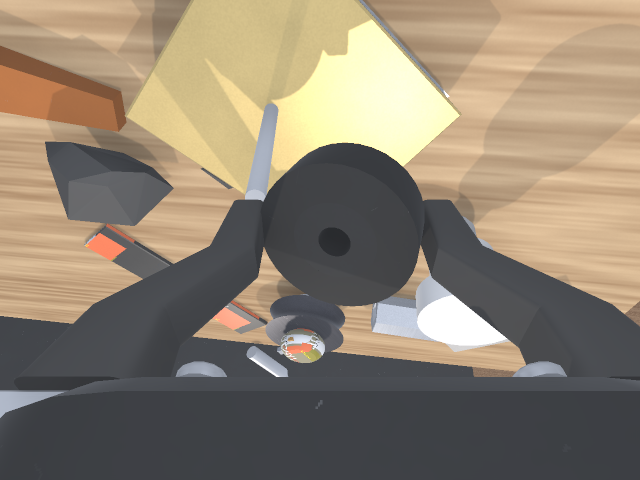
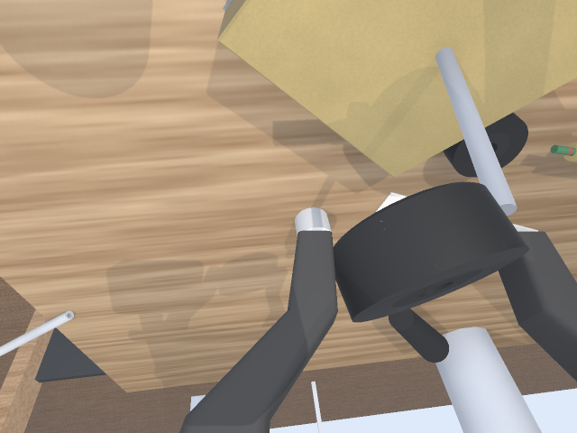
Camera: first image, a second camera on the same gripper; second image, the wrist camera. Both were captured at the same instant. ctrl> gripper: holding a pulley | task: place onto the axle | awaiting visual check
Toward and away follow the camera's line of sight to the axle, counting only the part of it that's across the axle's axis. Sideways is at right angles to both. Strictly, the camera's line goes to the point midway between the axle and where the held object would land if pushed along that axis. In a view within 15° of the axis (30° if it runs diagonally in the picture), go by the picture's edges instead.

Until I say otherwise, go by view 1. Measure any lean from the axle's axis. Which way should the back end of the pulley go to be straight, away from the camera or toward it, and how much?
Away from the camera, 6 degrees.

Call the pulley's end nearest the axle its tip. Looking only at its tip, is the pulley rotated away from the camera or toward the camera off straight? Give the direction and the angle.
Away from the camera, 6°

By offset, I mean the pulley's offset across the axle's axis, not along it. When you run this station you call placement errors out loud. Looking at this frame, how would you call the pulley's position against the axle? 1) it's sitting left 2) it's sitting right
2

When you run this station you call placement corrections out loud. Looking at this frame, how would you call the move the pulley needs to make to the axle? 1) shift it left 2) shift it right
1

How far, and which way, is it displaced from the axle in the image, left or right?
23 mm right

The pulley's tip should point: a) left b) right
a

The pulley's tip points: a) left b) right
b
